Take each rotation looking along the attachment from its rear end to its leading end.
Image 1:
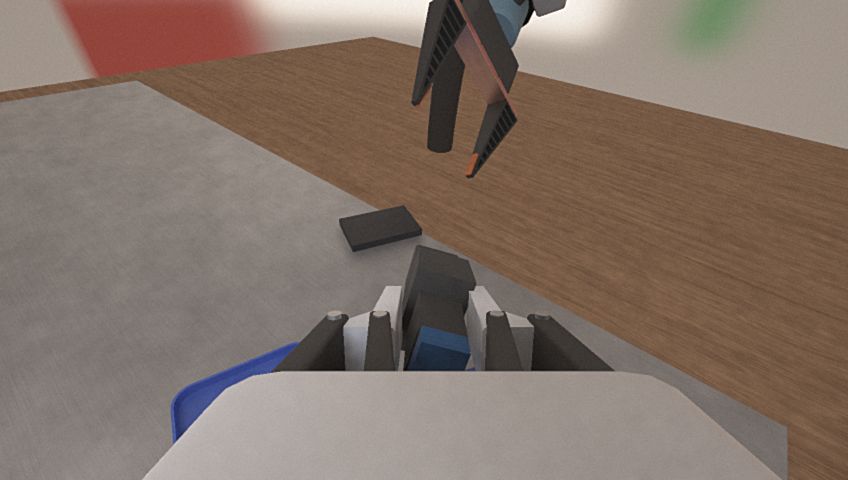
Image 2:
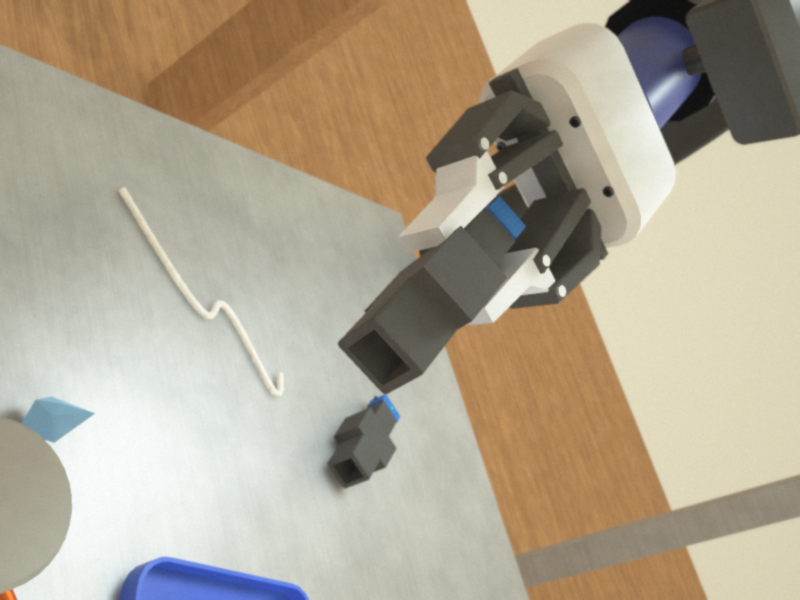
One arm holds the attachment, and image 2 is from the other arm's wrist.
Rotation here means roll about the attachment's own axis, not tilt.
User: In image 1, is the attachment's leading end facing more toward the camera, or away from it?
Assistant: away
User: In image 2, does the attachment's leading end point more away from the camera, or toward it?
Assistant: toward
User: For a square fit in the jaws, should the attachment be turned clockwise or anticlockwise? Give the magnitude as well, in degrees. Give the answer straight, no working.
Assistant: 16.2 deg anticlockwise
